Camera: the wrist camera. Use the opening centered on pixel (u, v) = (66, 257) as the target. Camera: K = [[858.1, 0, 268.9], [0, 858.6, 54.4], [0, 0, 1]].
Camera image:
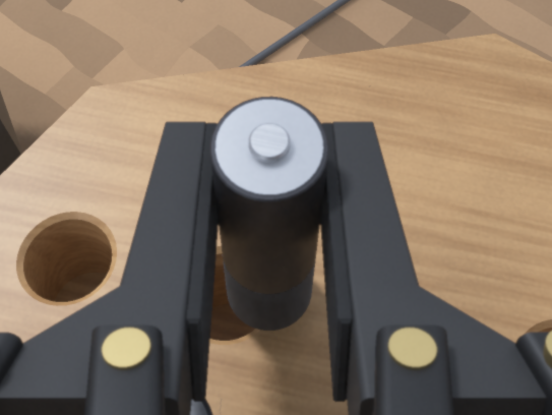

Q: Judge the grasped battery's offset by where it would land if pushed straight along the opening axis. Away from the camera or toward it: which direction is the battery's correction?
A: Away from the camera.
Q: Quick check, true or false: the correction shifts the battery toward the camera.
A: False
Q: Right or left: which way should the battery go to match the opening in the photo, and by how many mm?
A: Left, 31.9 mm
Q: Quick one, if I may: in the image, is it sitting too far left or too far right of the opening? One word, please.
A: right
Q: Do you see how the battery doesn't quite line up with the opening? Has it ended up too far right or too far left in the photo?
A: It's ended up too far right.
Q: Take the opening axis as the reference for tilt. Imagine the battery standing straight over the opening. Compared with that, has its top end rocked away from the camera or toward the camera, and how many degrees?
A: Toward the camera, 2 degrees.
